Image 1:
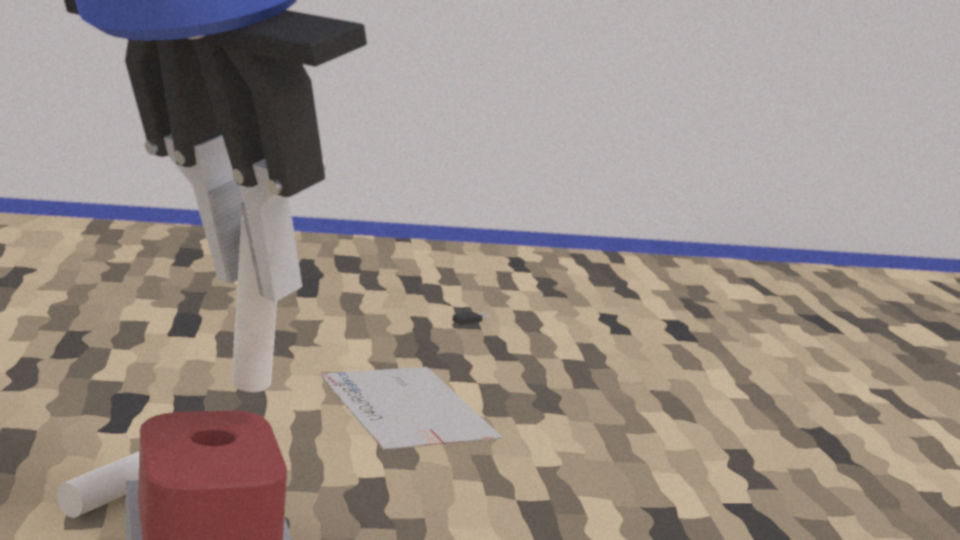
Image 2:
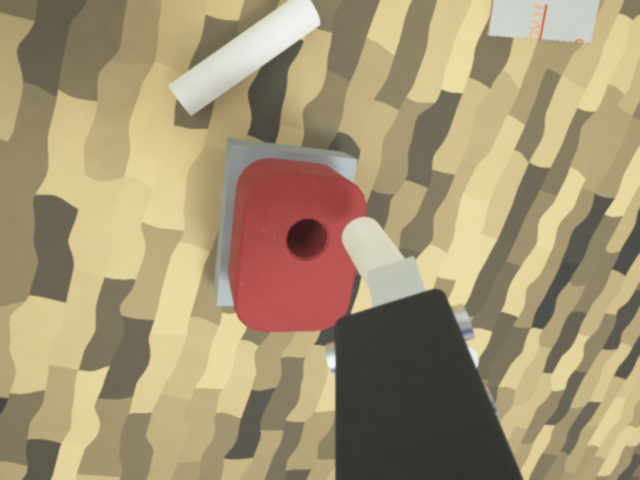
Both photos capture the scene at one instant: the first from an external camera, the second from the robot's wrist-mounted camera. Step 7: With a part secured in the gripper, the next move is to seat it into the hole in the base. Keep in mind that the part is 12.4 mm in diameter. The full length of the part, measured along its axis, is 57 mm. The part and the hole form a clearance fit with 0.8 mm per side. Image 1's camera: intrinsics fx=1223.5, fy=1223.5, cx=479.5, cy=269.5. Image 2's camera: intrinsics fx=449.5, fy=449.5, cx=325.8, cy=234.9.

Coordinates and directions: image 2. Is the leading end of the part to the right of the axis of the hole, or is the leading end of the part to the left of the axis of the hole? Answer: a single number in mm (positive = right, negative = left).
13.3

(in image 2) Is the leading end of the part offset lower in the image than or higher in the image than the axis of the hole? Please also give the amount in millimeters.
higher, 5.4 mm

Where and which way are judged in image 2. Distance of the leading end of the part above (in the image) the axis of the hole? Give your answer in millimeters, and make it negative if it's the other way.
5.4

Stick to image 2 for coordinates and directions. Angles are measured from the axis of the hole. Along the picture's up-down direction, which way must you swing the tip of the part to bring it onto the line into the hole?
Downward

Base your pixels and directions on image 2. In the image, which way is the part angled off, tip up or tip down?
Tip up
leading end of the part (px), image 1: (251, 382)
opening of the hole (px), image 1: (213, 436)
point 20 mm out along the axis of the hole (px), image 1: (215, 377)
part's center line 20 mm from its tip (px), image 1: (255, 326)
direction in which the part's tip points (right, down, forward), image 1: [-0.13, 0.91, 0.40]
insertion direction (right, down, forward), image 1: [-0.10, 0.96, 0.26]
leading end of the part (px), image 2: (361, 235)
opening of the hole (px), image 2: (307, 239)
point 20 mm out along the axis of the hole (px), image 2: (324, 262)
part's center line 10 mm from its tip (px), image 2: (372, 251)
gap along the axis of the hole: 15.2 mm
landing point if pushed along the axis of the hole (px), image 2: (345, 220)
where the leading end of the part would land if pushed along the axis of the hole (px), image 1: (249, 425)

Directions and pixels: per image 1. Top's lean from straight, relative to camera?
9° toward the camera.

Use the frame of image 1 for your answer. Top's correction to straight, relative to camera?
9° away from the camera.
